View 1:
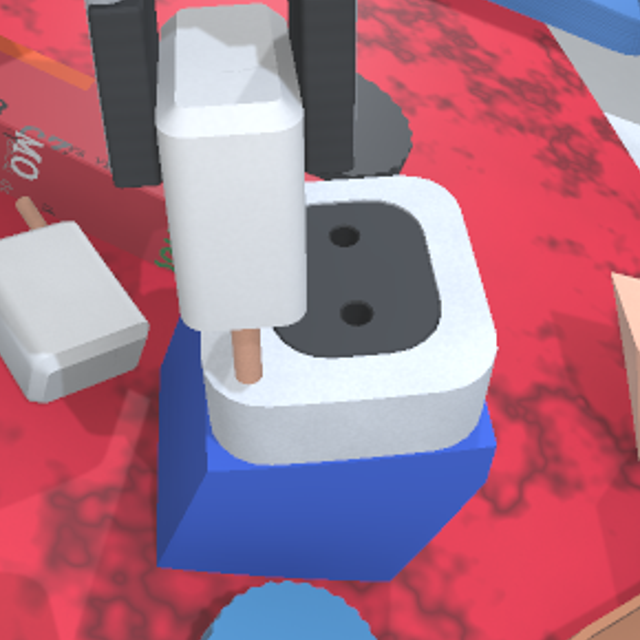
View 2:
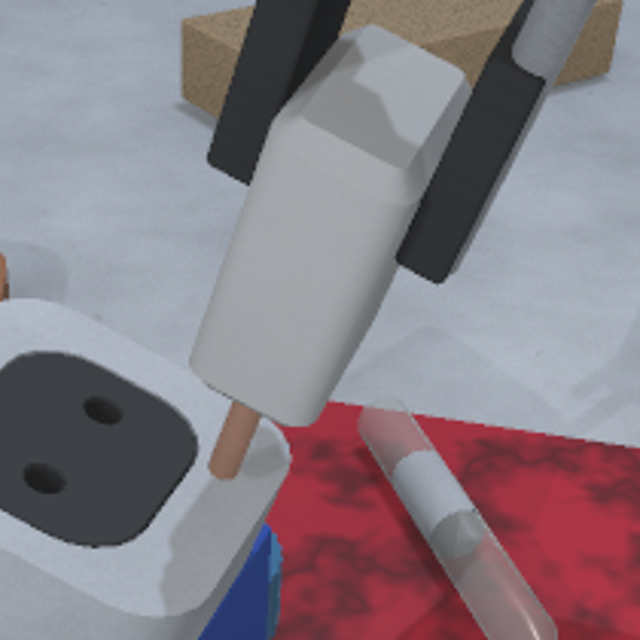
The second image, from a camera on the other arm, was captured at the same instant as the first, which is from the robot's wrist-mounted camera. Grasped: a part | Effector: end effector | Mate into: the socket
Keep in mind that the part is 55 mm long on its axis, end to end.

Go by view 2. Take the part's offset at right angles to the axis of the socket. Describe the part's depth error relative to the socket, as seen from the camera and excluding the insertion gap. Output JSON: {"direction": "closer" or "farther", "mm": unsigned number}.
{"direction": "farther", "mm": 11.6}
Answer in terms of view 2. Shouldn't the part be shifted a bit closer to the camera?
Yes
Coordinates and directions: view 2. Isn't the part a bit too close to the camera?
No
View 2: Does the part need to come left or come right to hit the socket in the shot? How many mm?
Left, 22.0 mm
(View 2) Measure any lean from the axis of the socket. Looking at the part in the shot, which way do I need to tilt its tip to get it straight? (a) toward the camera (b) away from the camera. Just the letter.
a
